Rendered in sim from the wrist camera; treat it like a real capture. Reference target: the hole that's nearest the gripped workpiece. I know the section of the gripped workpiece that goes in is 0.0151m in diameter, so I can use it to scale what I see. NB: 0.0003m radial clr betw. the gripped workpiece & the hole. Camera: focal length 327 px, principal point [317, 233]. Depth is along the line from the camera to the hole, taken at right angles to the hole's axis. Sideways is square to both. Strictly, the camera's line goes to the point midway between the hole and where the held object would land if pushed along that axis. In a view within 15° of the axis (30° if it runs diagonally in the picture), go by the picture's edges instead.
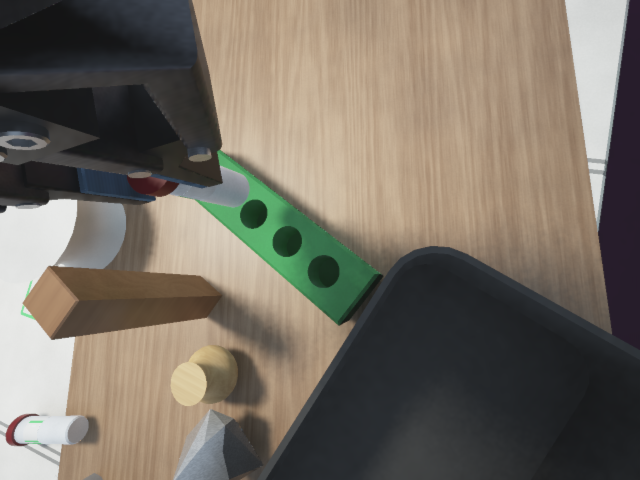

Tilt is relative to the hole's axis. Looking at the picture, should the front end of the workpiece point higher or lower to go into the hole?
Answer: lower
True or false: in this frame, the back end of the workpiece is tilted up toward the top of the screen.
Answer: False
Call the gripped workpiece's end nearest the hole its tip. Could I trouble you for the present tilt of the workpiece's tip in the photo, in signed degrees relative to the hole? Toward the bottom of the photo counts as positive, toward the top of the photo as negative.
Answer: -8°
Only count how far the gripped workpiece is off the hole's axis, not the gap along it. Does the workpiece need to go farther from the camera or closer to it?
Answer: Farther from the camera, by 2 mm.
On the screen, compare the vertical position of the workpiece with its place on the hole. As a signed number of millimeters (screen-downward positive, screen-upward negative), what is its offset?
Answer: -6 mm
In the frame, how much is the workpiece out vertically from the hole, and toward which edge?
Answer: 6 mm, toward the top edge
